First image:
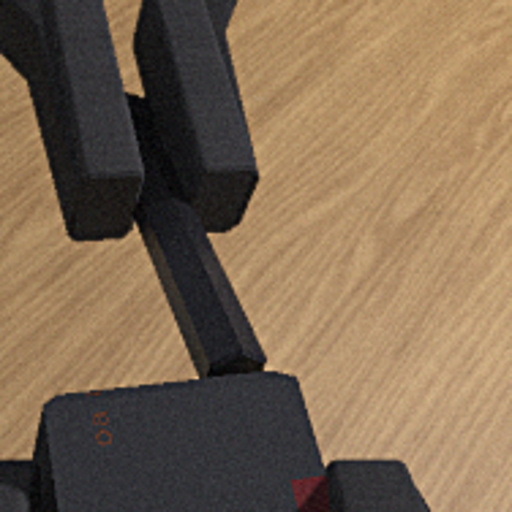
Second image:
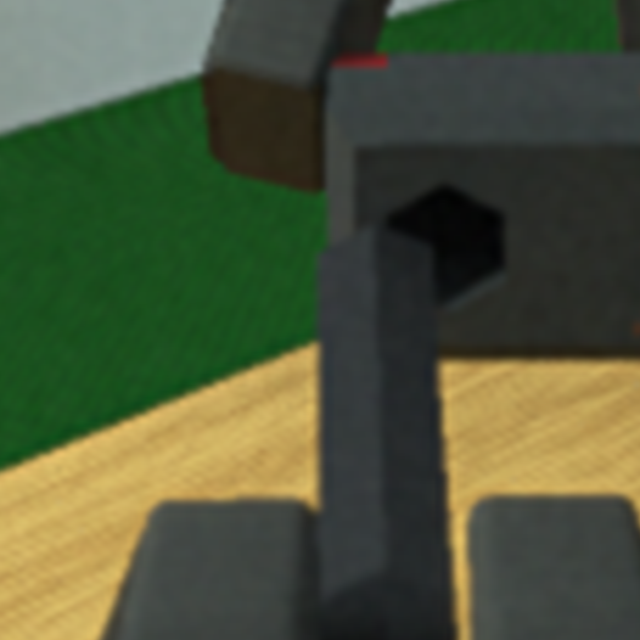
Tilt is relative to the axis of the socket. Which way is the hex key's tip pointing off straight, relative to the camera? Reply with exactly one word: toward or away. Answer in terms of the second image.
toward

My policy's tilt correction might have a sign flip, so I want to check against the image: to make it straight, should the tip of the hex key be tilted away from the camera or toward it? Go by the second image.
The tip should be tilted away from the camera.

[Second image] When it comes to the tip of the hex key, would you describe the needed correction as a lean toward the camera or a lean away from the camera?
Away

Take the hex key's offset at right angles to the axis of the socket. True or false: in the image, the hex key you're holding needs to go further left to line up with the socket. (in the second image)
False
